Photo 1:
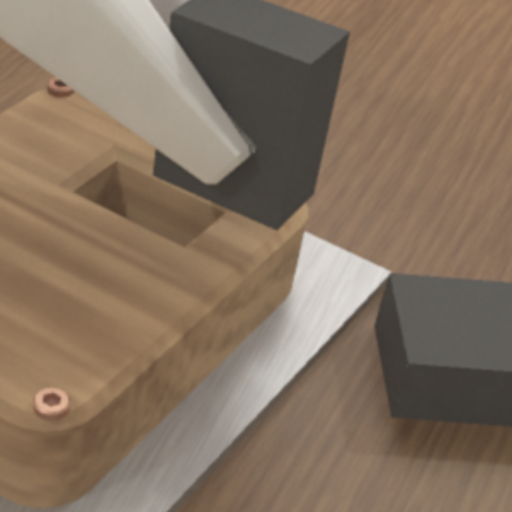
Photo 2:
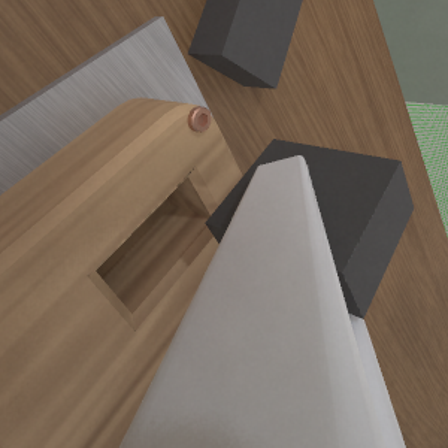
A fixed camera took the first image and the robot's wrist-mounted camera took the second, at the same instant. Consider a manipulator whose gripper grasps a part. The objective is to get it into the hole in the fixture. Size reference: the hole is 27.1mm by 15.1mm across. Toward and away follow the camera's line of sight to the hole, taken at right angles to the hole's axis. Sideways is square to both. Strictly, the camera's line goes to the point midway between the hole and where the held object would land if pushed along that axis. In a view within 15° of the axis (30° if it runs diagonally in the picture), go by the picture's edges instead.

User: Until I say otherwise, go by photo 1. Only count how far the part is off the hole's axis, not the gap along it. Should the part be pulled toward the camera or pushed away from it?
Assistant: pushed

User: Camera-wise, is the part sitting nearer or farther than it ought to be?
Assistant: nearer

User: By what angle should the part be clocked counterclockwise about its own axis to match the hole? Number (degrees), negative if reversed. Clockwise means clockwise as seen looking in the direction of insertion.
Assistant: -2
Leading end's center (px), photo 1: (233, 185)
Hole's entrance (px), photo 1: (149, 194)
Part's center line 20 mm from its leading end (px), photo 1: (248, 91)
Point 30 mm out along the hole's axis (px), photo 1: (164, 60)
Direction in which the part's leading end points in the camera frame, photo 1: [-0.07, 0.75, 0.66]
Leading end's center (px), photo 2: (253, 198)
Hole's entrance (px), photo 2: (167, 244)
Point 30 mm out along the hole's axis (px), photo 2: (268, 289)
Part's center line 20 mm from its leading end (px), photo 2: (324, 218)
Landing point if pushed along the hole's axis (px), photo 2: (219, 189)
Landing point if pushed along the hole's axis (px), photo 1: (224, 233)

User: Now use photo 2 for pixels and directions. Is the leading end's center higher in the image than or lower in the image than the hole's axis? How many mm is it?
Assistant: 15.7 mm higher

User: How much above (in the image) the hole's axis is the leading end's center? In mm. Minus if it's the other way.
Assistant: 15.7
